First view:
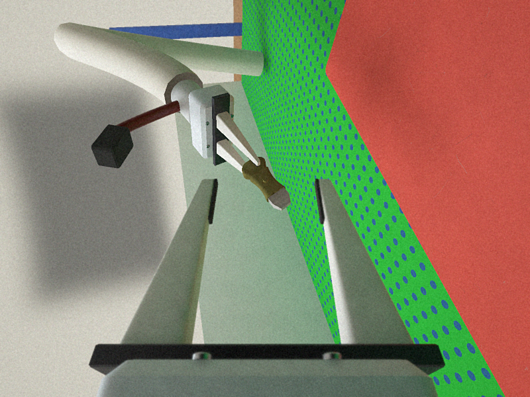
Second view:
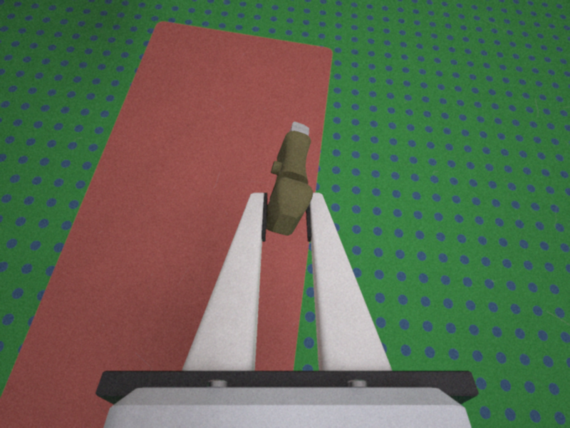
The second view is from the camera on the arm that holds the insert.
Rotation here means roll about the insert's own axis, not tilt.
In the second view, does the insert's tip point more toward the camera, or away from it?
away
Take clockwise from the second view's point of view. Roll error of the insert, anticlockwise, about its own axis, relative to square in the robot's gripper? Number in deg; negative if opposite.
-18
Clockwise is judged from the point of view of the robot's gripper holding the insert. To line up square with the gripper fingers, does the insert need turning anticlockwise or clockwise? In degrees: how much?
anticlockwise, 18°
